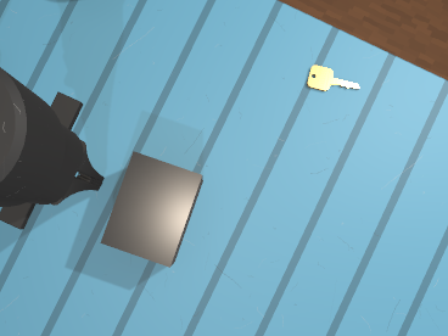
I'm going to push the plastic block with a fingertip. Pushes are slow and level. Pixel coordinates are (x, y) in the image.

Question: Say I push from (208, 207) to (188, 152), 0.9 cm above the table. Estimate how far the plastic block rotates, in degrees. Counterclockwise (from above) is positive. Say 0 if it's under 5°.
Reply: 24
